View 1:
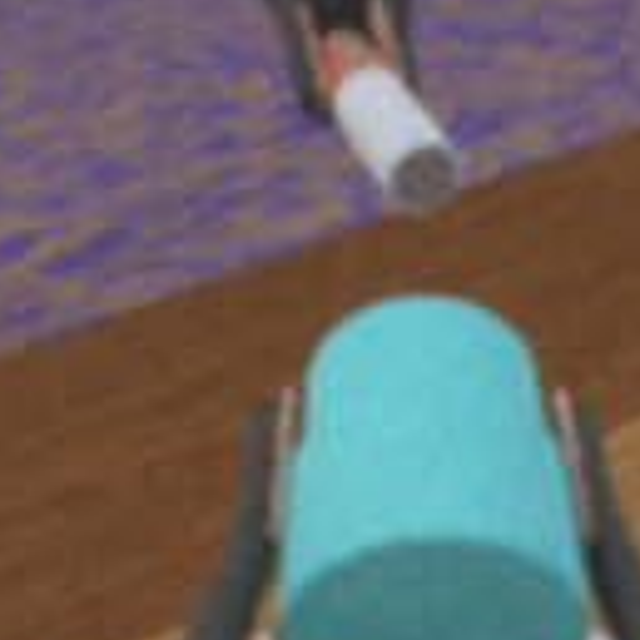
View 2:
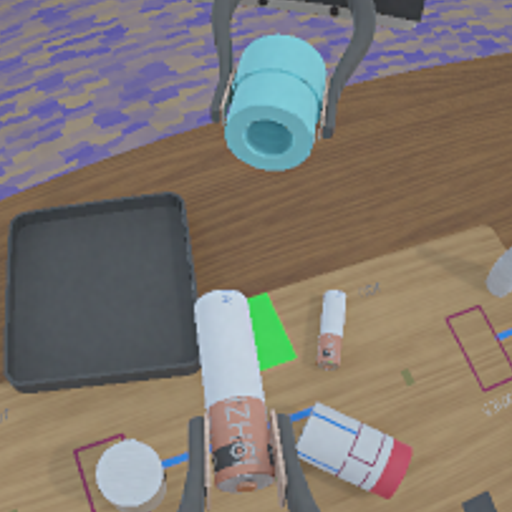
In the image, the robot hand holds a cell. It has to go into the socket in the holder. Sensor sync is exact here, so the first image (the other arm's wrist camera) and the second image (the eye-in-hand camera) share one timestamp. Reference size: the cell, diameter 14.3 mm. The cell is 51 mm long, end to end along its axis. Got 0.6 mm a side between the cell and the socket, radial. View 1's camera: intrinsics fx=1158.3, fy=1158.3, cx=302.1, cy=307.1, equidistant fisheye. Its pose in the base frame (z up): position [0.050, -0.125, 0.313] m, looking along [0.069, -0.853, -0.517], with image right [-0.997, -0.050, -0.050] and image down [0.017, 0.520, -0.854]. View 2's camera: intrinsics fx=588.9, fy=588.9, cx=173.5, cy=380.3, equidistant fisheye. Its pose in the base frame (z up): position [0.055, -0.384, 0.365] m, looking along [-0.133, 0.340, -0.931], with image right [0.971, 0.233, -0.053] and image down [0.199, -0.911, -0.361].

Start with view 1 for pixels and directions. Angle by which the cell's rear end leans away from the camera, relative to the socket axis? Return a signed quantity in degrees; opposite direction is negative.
-5
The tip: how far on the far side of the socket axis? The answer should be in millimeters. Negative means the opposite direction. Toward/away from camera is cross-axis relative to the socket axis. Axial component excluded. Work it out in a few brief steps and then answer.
View 1: tip at (425, 179), socket at (421, 389)
View 2: tip at (220, 304), socket at (268, 139)
Let g be the gap along the axis, d the offset away from view 1's camera, and s the offset to the right in view 1
s ≈ 2.8 mm
In view 1 it looks 36.5 mm out along the axis: 0.63 g - 0.78 d + 0.01 s = 36.5
In view 2 it looks 45.4 mm out along the axis: 0.66 g + 0.75 d + 0.01 s = 45.4
Solving: g = 63.6 mm, d = 4.6 mm
So: +4.6
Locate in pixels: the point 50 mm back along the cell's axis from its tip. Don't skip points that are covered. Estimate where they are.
(339, 61)
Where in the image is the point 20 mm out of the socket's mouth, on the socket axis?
(416, 300)
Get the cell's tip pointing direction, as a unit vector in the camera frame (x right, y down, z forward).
[0.27, 0.58, -0.76]
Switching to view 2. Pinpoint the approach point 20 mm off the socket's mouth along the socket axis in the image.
(259, 181)
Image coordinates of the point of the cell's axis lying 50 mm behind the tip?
(246, 484)
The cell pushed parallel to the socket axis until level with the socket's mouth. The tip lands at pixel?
(257, 147)
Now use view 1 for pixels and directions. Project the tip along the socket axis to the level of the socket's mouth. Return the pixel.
(445, 414)
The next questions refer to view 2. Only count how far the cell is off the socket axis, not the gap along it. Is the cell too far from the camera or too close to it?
Too far from the camera, by 4.5 mm.
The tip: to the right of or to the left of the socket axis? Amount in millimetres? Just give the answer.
Left, 2.7 mm
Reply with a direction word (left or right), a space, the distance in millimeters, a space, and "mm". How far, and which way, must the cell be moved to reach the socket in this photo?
right 2.7 mm
